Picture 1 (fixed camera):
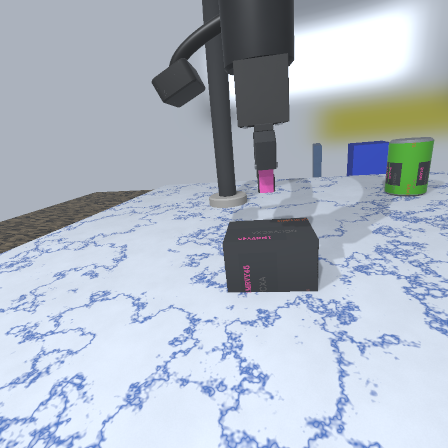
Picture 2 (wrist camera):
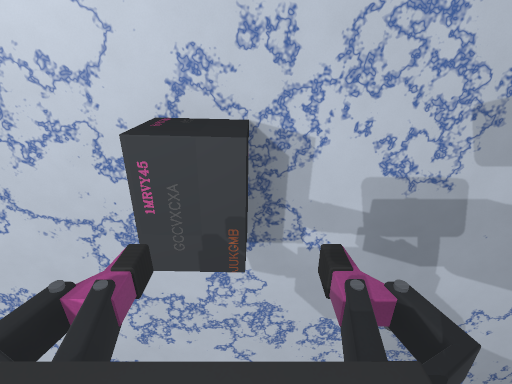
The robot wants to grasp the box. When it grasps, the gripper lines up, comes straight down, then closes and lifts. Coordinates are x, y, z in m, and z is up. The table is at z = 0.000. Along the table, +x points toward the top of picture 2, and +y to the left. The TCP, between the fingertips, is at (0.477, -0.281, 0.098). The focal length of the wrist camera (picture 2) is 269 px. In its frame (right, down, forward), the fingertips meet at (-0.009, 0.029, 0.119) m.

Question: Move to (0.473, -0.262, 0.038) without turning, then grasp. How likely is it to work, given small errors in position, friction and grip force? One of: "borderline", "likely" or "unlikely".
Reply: unlikely

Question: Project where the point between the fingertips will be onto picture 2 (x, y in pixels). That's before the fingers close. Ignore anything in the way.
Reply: (212, 203)
